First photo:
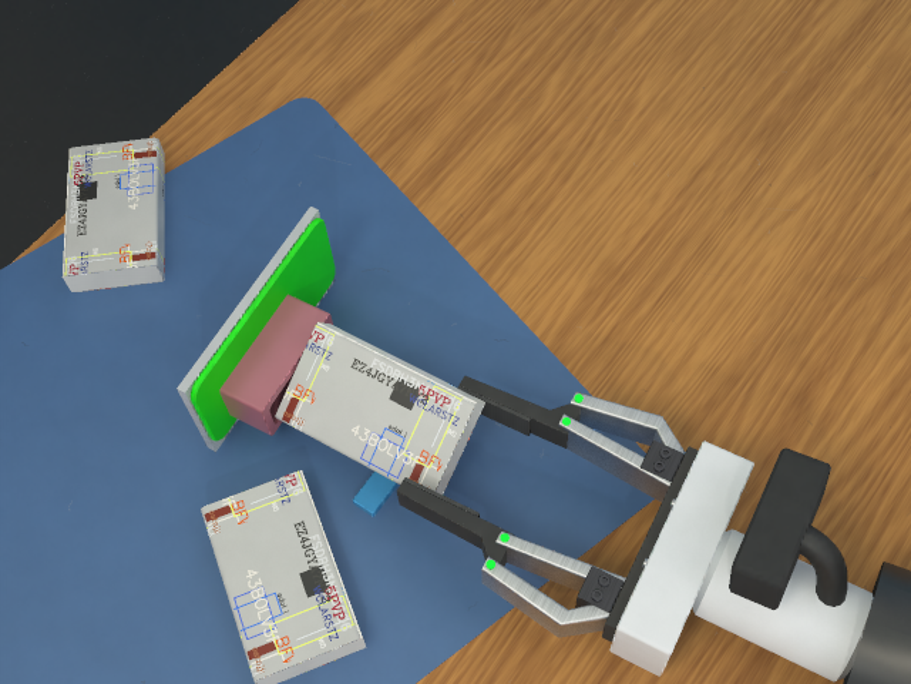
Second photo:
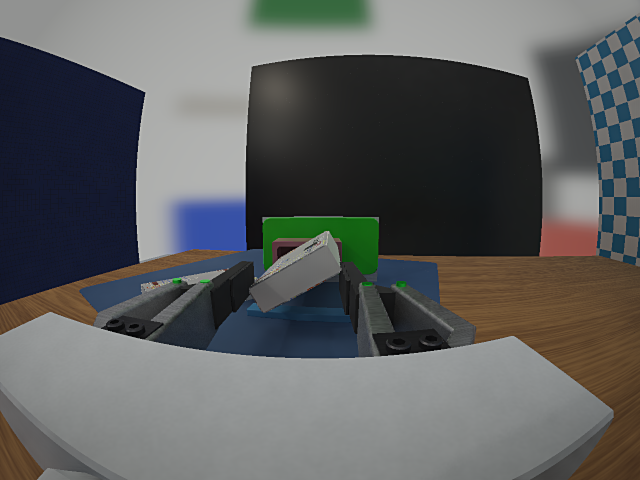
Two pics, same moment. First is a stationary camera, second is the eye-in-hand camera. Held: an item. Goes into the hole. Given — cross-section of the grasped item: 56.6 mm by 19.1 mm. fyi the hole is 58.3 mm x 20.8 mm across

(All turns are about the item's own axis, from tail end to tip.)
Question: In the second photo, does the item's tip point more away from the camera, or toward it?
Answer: Away
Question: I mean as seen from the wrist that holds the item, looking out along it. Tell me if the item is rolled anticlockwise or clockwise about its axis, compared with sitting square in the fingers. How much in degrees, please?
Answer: Anticlockwise, 30°
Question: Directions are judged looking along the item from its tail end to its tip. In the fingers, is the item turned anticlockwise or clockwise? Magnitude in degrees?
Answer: Anticlockwise, 30°
